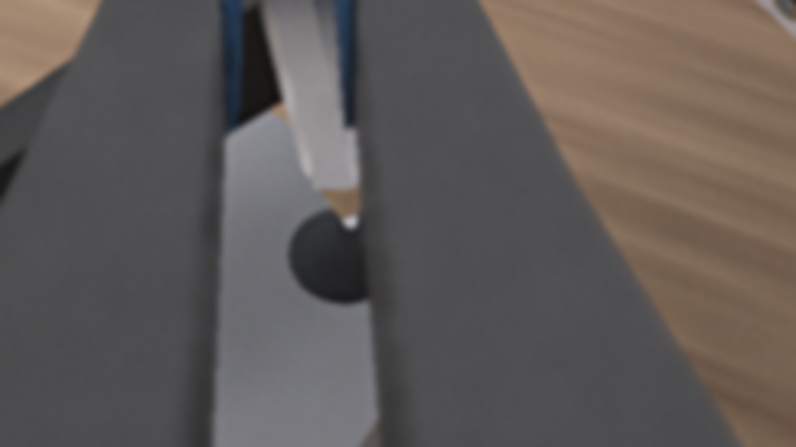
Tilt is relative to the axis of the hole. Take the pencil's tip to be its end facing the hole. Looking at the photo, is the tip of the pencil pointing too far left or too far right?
It's pointing too far right.

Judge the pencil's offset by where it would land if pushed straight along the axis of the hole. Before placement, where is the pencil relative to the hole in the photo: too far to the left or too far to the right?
It's too far to the right.

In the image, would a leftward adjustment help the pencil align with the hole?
Yes

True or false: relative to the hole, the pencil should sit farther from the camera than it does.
True

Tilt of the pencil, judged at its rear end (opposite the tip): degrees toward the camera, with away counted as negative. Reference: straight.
-6°

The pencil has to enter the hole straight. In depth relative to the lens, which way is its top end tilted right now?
Away from the lens
